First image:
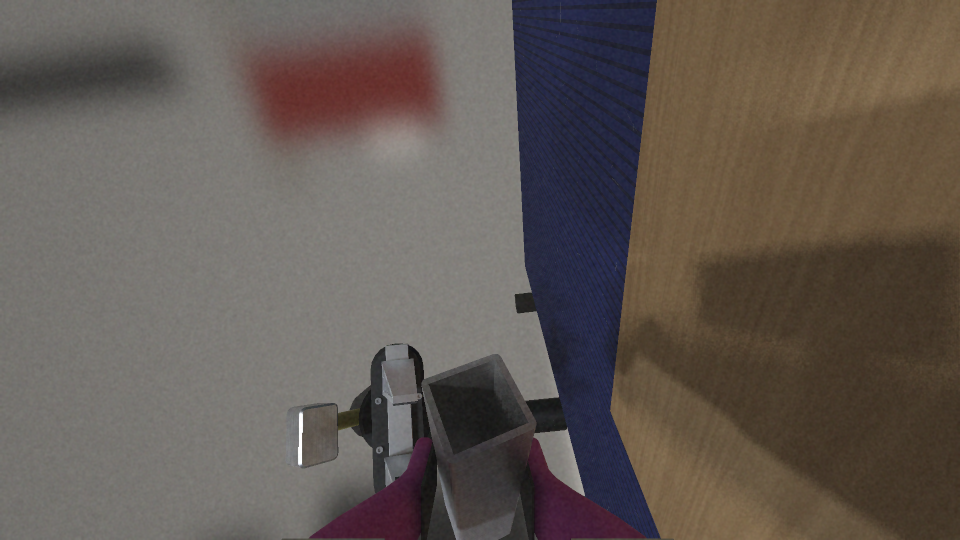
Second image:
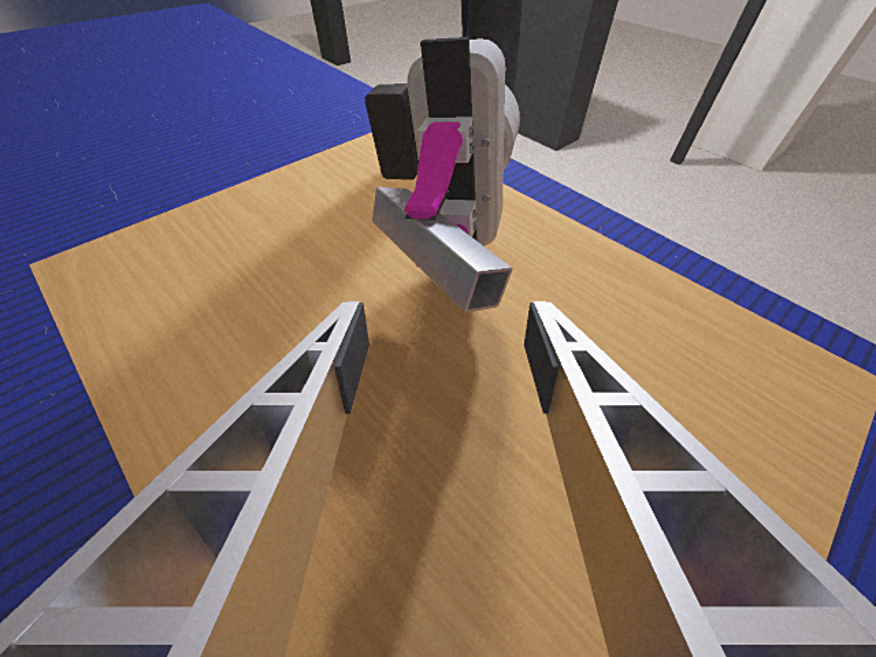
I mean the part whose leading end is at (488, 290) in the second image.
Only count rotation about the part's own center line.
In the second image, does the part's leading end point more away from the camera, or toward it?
toward

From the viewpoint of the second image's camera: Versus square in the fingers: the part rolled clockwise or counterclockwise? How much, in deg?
clockwise, 23°

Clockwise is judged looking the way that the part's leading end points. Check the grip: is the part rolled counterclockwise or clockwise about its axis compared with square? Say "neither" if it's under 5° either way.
counterclockwise

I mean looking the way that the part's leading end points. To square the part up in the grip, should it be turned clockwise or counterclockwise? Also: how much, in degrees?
clockwise, 23°

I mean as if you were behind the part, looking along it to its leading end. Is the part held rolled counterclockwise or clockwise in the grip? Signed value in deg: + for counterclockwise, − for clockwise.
23
